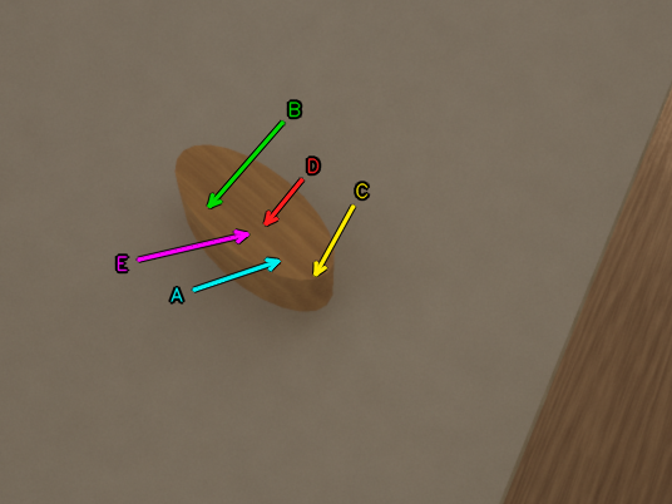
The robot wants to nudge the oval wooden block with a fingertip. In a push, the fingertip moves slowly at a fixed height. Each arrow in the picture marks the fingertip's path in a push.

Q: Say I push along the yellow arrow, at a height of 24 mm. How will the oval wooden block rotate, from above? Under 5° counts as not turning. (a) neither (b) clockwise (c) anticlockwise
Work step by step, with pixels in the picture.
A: The push goes from (353, 206) to (315, 274).
In the picture, it goes mostly down.
The center of mass is at (254, 226). Projected to the push's height, it's at (253, 220).
The push's line passes right of the center of mass.
Pushing down, right of the center of mass, turns it clockwise.
Answer: b
